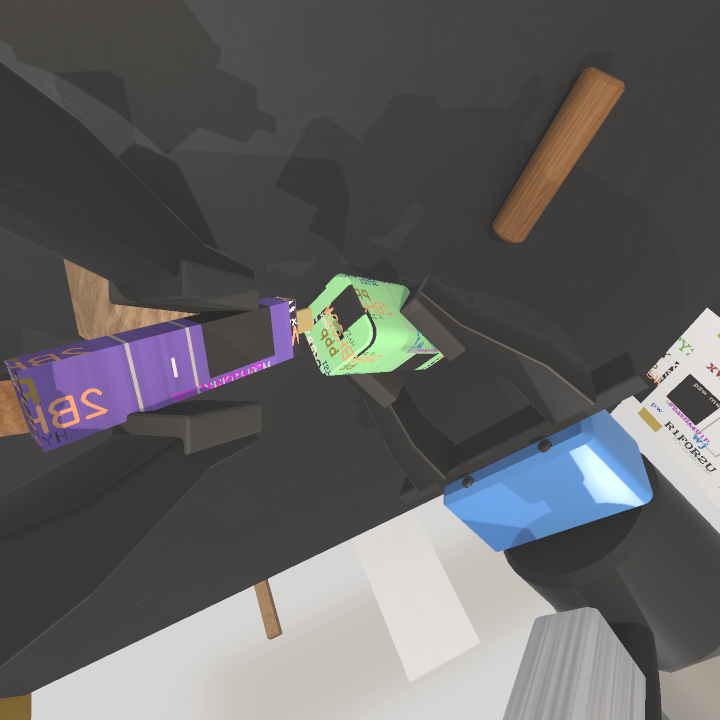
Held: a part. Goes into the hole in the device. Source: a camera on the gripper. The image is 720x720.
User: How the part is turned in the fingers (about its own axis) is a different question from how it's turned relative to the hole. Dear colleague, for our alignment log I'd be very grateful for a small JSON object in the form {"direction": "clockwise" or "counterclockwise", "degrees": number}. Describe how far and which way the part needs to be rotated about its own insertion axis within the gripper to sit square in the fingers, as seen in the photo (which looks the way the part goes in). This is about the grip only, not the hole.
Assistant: {"direction": "counterclockwise", "degrees": 14}
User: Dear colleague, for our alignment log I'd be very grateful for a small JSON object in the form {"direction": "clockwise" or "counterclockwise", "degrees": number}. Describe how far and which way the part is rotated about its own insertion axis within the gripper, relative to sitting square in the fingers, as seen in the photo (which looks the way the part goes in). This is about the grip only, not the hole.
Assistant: {"direction": "clockwise", "degrees": 14}
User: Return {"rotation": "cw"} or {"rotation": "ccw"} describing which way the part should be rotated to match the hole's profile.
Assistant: {"rotation": "ccw"}
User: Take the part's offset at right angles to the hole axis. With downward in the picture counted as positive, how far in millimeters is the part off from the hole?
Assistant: -2.6 mm
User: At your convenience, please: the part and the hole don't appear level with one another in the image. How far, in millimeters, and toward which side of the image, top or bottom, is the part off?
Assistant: Toward the top, 2.6 mm
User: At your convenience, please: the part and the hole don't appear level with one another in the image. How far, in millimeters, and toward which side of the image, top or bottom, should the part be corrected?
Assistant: Toward the bottom, 2.6 mm
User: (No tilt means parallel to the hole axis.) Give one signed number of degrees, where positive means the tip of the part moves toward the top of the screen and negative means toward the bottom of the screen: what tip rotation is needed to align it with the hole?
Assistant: -16
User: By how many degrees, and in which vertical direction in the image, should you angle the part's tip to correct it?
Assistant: 16° down
